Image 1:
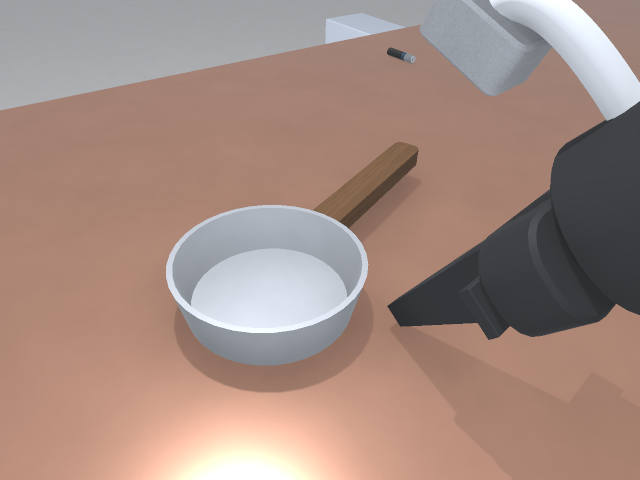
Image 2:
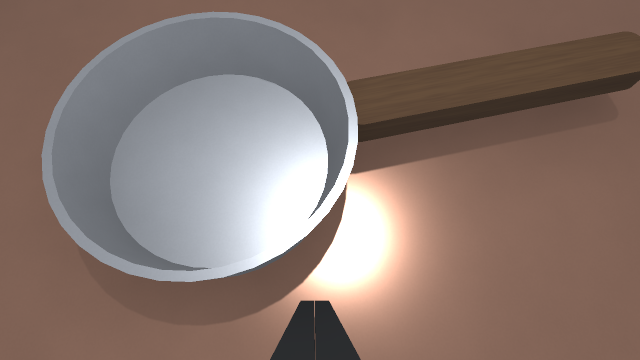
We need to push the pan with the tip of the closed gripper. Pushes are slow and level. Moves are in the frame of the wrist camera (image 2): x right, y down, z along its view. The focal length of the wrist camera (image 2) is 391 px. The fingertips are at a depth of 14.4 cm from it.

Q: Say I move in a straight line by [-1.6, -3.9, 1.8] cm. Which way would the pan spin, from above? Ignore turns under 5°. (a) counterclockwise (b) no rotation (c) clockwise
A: b
